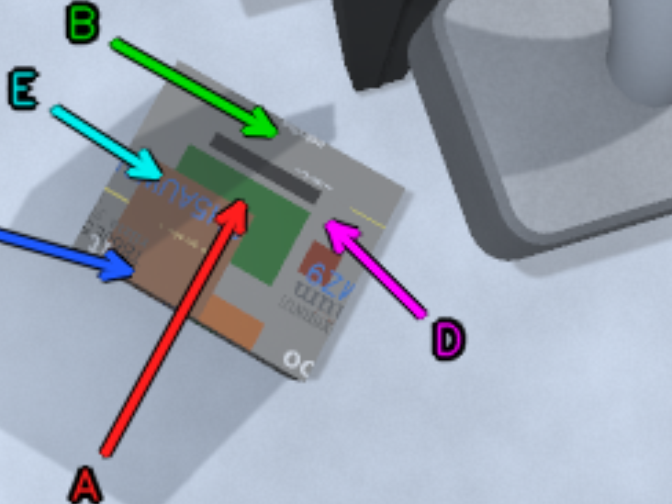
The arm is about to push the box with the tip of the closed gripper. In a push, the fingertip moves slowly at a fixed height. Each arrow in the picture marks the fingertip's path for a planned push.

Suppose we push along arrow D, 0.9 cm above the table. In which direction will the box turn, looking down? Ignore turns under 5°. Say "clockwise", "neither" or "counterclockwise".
counterclockwise
